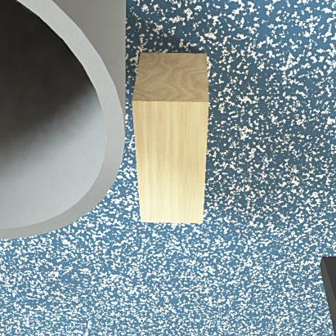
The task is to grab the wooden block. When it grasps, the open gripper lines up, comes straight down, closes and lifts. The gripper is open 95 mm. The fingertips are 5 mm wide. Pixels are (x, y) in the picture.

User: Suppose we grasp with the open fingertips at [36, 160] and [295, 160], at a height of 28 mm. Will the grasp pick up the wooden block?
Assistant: Yes.
